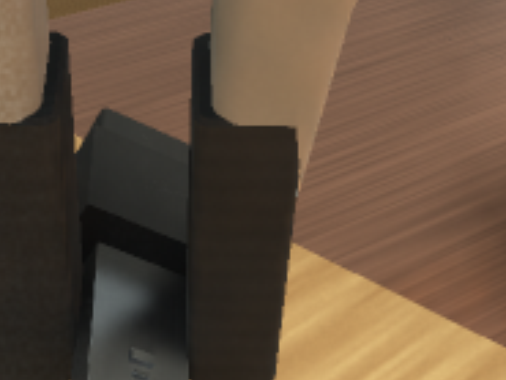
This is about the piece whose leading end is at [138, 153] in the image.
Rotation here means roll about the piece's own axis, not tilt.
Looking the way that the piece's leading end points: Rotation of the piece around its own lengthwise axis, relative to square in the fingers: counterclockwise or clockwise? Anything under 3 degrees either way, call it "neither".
clockwise
